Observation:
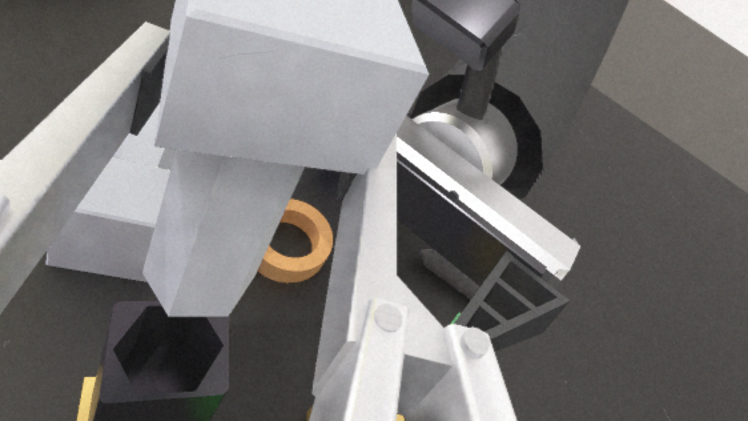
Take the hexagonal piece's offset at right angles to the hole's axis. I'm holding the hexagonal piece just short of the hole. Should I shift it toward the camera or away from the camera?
I should shift it toward the camera.

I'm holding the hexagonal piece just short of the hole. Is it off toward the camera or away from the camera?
It's off away from the camera.

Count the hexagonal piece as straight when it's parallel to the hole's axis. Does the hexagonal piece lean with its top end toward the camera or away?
away
